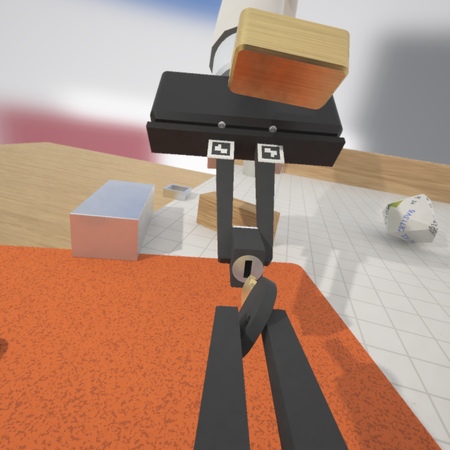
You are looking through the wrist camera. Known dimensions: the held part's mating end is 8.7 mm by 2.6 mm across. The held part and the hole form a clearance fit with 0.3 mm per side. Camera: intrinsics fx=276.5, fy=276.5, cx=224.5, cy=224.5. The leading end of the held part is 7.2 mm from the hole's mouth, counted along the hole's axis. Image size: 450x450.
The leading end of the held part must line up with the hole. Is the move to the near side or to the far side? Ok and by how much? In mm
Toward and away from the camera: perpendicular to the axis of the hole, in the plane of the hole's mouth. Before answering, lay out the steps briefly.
Leading end at x=248, y=281, hole at x=247, y=269
Gap along the axis ≈ 7.2 mm
Pushed straight in, it lands at x=247, y=273
Its miss has a component of 4.2 px to the far side
Scale that way ≈ 1.87 px/mm
Offset = 4.2 / 1.87 = 2.2 mm
Answer: 2.2 mm to the near side

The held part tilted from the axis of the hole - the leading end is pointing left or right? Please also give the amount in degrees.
1° right

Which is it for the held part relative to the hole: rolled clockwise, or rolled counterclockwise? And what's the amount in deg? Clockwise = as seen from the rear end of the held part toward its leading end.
24° clockwise

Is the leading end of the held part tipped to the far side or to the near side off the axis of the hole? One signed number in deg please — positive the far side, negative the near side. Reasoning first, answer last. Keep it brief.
Leading end at x=248, y=281
30 mm back along its center line: x=250, y=306
If it were straight, that would be at x=256, y=328
The difference has a component of 20.8 px to the near side
At about 2.39 px/mm, that's 20.8 / 2.39 = 8.7 mm
Its rear end leans asin(8.7 / 30) = 17° that way, so its leading end points to the far side
Answer: +17

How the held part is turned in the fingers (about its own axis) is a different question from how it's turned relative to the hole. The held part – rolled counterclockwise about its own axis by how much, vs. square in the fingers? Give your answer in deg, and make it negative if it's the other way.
-25
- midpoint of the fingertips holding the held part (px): x=248, y=315
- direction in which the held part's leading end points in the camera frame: [0.06, -0.07, 1.00]
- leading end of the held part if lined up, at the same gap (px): x=249, y=277
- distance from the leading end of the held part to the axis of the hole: 2.3 mm
